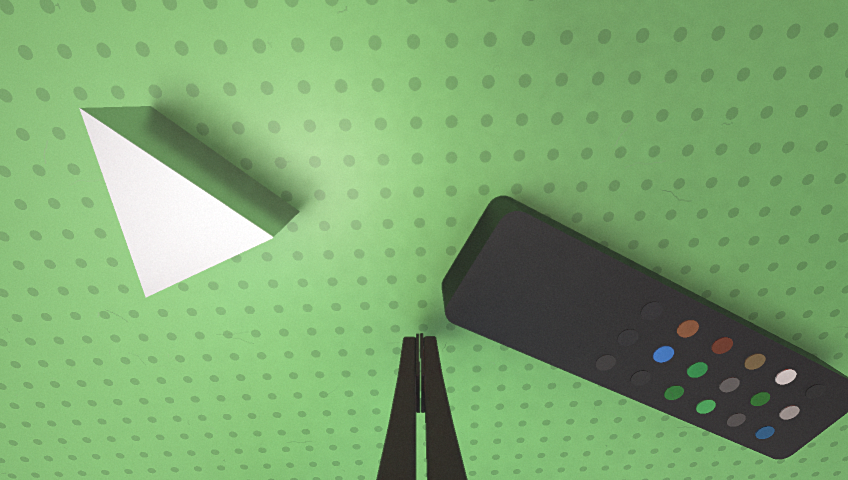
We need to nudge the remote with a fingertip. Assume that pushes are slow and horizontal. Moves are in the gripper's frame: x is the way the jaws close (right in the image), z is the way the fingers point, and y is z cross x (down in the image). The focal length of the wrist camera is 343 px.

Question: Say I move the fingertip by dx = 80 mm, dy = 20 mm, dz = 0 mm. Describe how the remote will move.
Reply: It slides along with almost no turn.
